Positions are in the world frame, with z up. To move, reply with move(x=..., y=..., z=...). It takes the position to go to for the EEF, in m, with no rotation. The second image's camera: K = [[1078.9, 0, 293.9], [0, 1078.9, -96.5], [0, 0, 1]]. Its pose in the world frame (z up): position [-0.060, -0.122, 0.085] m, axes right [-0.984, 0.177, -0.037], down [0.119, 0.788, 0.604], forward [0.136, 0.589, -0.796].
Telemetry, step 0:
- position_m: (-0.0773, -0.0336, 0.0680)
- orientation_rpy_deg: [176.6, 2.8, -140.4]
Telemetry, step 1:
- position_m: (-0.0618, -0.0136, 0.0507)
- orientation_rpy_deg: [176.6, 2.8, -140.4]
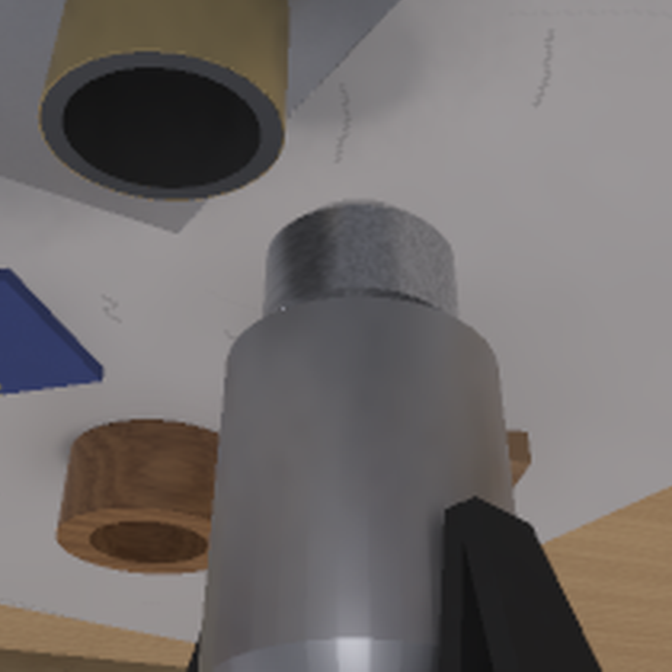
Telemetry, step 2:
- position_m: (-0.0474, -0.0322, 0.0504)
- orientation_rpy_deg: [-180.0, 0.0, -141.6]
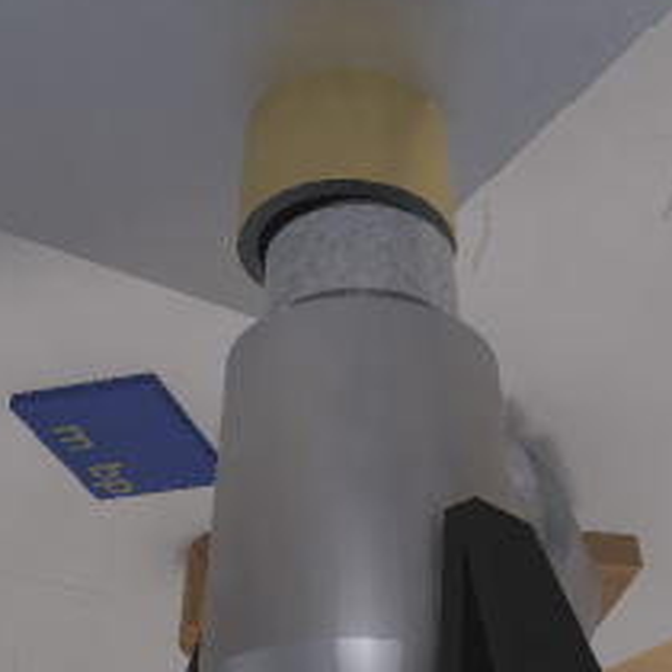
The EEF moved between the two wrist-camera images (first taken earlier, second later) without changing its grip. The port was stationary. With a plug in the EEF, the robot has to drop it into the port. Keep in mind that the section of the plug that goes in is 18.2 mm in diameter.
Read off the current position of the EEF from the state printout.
(-0.0474, -0.0322, 0.0504)
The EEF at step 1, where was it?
(-0.0618, -0.0136, 0.0507)
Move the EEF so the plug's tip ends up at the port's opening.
move(x=-0.0452, y=-0.0267, z=0.0476)
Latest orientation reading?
[-180.0, 0.0, -141.6]
